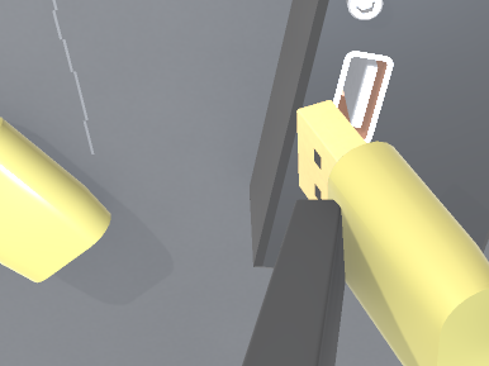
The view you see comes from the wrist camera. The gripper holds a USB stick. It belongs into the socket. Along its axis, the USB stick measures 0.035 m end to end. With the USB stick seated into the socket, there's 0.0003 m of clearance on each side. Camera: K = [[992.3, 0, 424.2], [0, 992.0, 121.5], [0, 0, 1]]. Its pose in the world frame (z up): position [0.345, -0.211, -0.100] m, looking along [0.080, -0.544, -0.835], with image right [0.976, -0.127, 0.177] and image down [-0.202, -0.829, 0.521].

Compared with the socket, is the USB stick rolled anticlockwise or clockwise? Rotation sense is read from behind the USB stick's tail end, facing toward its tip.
anticlockwise
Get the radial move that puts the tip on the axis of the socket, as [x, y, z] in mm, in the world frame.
[6.6, -3.8, 0.0]
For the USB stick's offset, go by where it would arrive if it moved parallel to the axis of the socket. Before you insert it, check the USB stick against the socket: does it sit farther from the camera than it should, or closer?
Closer
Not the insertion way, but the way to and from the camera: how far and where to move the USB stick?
3.7 mm farther from the camera
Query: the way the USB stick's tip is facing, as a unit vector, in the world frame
[-0.33, 0.16, -0.93]
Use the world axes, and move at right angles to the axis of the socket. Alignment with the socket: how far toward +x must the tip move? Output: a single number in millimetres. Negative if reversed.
+6.6
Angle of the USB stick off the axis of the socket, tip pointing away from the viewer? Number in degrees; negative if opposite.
-10
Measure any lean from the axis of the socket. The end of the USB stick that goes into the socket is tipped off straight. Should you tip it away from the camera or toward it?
away
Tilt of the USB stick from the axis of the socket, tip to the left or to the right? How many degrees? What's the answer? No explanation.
left, 19 degrees
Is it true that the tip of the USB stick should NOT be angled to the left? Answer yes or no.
yes
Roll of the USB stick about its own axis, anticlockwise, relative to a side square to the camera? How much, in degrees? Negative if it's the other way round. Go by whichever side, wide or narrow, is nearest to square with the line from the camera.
-27
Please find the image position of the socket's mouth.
(358, 99)
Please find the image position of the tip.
(314, 143)
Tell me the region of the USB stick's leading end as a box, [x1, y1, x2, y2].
[295, 98, 331, 186]
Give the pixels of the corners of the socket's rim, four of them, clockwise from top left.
(351, 55), (388, 61), (365, 140), (329, 135)
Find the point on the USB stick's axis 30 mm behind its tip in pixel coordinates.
(443, 312)
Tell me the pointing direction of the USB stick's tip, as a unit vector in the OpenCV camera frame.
[-0.51, -0.55, 0.66]
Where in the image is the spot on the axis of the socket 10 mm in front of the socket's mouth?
(368, 139)
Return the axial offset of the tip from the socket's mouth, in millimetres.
14.2 mm
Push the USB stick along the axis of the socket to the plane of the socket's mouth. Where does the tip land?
(305, 85)
